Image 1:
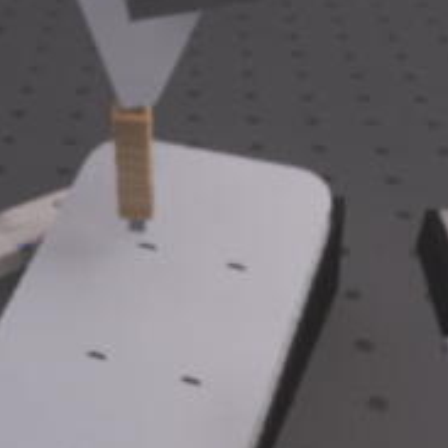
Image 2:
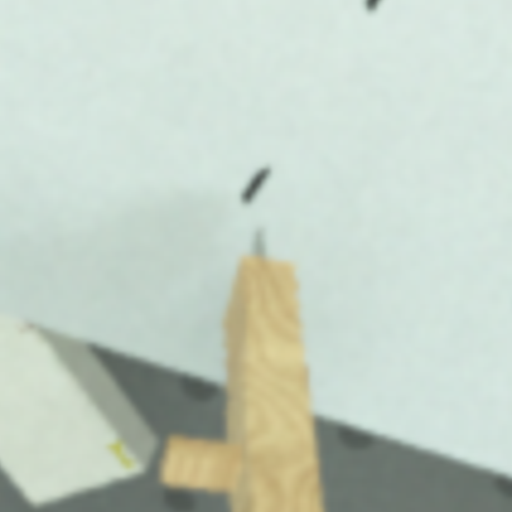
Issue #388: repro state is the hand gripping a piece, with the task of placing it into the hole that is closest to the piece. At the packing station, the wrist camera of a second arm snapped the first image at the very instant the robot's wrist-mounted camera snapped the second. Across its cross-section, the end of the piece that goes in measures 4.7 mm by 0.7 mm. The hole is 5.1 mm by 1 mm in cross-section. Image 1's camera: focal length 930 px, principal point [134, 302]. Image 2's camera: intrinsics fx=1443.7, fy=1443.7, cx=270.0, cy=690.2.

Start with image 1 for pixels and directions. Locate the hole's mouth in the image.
[147, 246]
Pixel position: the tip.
[137, 231]
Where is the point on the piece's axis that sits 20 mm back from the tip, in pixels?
[135, 179]
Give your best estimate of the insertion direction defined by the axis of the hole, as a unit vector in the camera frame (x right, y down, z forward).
[0.13, 0.57, 0.81]
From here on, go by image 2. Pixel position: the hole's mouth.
[254, 185]
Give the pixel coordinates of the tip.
[254, 243]
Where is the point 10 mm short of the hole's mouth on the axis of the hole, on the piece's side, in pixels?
[258, 253]
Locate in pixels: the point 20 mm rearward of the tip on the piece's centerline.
[265, 377]
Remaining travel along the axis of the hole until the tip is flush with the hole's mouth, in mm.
6.6 mm
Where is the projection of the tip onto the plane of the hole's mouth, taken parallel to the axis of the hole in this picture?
[252, 199]
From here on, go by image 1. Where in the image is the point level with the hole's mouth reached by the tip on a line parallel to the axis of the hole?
[140, 246]
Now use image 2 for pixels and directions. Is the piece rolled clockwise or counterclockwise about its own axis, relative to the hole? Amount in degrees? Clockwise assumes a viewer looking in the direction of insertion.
Can't tell exactly from this view: probably between 6° clockwise and 25° counterclockwise. A closer look or another angle would help.
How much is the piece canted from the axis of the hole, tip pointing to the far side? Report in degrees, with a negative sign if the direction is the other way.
5
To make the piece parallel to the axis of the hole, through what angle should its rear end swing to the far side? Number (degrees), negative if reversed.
5
